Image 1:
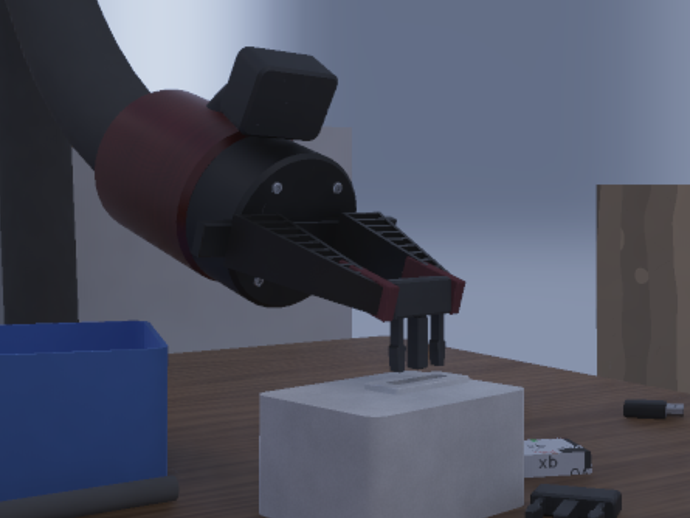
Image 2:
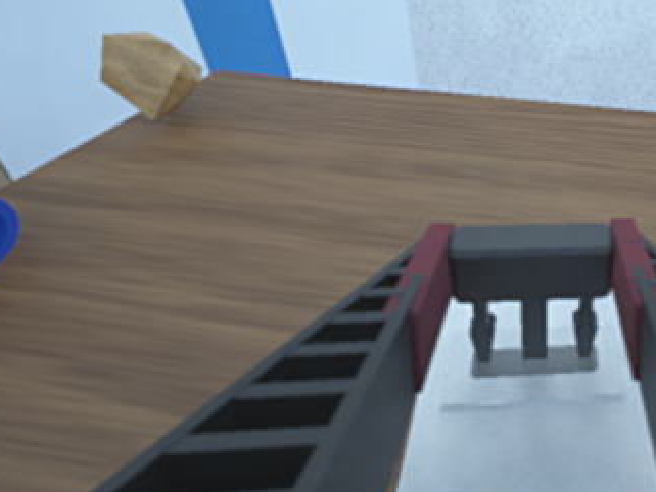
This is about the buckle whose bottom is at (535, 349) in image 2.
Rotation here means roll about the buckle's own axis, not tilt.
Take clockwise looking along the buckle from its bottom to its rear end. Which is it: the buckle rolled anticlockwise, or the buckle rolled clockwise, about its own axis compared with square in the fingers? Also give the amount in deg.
0°
